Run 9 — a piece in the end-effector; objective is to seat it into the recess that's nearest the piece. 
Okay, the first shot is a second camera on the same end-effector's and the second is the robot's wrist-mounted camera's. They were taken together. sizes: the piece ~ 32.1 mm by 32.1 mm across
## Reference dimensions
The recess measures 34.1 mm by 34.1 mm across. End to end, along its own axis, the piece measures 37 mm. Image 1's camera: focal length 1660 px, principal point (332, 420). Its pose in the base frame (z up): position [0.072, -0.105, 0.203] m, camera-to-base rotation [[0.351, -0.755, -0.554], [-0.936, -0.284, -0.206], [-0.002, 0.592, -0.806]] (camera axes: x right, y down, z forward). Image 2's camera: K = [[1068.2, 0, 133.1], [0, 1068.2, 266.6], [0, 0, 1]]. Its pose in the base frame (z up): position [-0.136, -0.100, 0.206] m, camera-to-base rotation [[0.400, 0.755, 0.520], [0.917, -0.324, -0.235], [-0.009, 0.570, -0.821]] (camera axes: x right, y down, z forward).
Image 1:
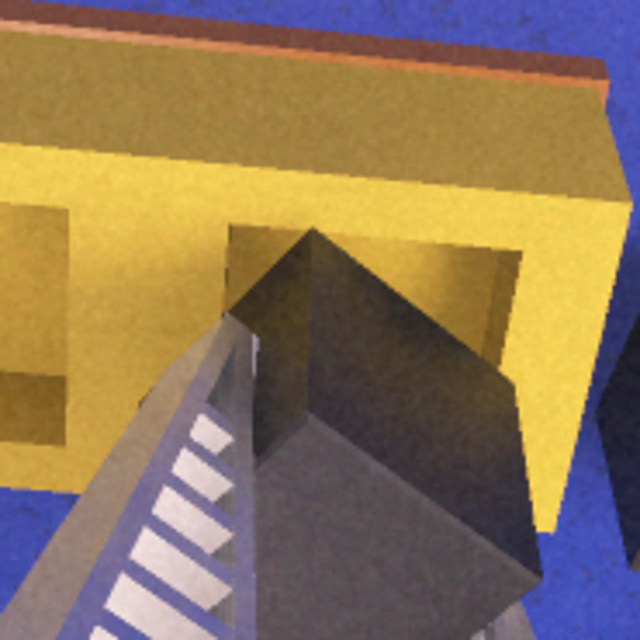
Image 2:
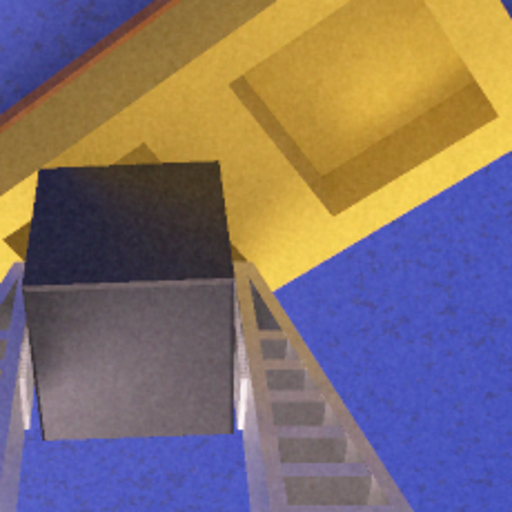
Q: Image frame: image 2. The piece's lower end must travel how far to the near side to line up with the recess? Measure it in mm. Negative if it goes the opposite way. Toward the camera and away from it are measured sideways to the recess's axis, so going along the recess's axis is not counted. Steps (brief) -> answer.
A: Image 2: leading end at (133, 237), recess at (128, 253)
Image 1: leading end at (325, 389), recess at (360, 359)
Let g be the gap along the axis, d the offset away from image 2's camera, and s the offset to the right in image 2
s ≈ 0.9 mm
In image 2 it looks -2.9 mm out along the axis: 0.56 g + 0.83 d = -2.9
In image 1 it looks 3.4 mm out along the axis: 0.56 g - 0.57 d - 0.6 s = 3.4
Solving: g = 2.1 mm, d = -4.9 mm
=> -4.9
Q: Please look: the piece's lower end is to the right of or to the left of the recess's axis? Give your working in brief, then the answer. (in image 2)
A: Leading end at (133, 237), recess at (128, 253)
Gap along the axis ≈ 2.1 mm
Pushed straight in, it lands at (133, 231)
Its miss has a component of 4.9 px right
Scale that way ≈ 5.27 px/mm
Offset = 4.9 / 5.27 = 0.9 mm
=> Right
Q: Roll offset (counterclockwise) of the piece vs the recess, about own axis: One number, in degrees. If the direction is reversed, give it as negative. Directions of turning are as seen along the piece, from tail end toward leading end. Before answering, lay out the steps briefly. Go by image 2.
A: Across its leading end, its midline runs from (50, 241) to (215, 234)
Matched to the recess, that would run from (70, 279) to (200, 194)
So it's rolled about 35° clockwise
=> -35
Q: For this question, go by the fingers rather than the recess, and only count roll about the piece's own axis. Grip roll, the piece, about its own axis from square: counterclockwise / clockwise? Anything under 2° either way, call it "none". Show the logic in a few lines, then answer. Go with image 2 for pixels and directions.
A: Across its leading end, its midline runs from (50, 241) to (215, 234)
Square in the fingers, that would run from (50, 237) to (215, 237)
So it's rolled about 3° counterclockwise
=> Counterclockwise
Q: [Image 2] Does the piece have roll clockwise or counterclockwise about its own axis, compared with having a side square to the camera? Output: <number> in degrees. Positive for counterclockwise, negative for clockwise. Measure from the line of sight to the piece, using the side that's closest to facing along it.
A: 3
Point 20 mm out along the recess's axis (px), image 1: (362, 461)
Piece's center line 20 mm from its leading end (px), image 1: (324, 492)
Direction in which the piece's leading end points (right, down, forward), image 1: [0.00, -0.58, 0.81]
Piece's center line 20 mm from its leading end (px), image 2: (133, 302)
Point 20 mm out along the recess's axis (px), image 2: (126, 317)
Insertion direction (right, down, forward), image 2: [0.01, -0.57, 0.82]
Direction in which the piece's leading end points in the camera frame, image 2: [0.00, -0.57, 0.82]
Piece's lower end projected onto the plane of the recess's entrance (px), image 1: (325, 379)
